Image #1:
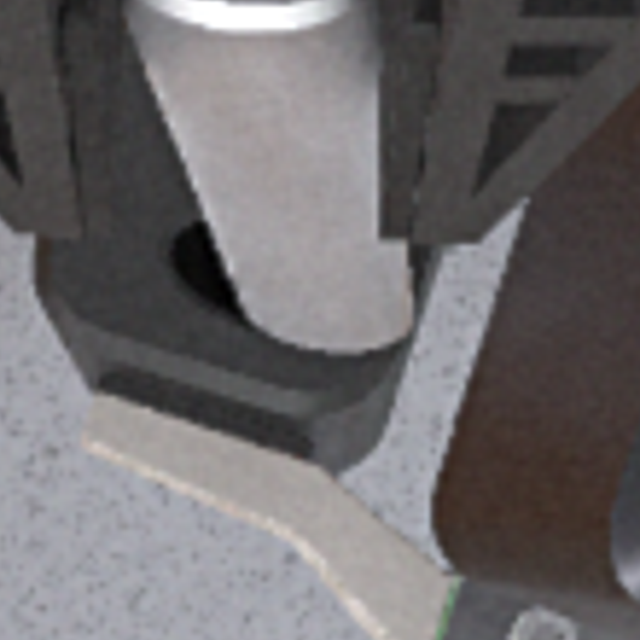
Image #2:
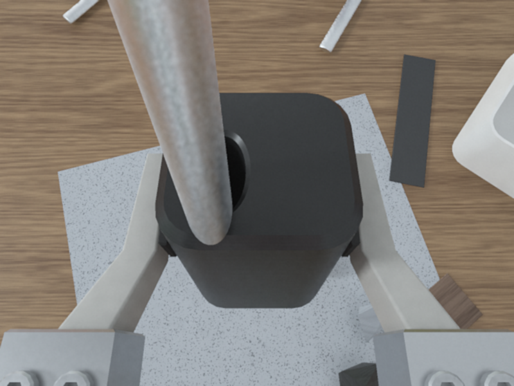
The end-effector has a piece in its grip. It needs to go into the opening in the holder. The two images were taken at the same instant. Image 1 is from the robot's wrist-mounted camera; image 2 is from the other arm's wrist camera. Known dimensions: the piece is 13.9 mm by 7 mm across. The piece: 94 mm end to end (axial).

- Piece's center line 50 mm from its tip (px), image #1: [289, 162]
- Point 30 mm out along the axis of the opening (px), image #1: [248, 194]
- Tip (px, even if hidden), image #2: [208, 205]
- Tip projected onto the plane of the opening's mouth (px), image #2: [209, 206]
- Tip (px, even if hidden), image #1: [328, 309]
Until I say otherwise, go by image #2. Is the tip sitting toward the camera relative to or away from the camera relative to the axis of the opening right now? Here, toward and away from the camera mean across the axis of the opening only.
Toward
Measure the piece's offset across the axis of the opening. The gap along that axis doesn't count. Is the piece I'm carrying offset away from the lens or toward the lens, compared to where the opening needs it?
It's offset toward the lens.
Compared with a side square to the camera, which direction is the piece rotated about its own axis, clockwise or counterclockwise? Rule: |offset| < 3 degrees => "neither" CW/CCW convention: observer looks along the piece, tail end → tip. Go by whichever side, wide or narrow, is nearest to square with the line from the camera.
Clockwise
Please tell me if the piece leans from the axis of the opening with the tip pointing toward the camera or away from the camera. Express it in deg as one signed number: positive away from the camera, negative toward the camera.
-3
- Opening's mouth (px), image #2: [220, 170]
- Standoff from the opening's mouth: 0.5 mm
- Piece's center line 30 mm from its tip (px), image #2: [167, 24]
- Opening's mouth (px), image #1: [258, 269]
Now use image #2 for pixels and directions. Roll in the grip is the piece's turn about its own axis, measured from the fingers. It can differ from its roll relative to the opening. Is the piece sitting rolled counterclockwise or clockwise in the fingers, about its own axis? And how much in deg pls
Clockwise, 8 degrees
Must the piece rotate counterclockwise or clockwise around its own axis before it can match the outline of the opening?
Clockwise
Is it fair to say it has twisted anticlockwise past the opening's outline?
Yes
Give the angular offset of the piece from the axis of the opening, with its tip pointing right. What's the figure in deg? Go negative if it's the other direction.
-1
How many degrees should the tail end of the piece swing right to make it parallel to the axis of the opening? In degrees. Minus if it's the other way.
-1
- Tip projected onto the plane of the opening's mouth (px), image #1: [328, 310]
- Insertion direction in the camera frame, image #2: [0.00, 0.47, 0.88]
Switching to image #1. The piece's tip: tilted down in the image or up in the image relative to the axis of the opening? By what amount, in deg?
Down, 1 degree
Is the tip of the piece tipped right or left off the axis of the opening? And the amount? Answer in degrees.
Right, 3 degrees
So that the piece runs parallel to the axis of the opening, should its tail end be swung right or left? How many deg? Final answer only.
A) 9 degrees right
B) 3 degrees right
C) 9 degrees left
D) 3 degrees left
B
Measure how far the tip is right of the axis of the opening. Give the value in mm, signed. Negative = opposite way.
5.6
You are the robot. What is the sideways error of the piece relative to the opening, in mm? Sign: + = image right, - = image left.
+5.6 mm
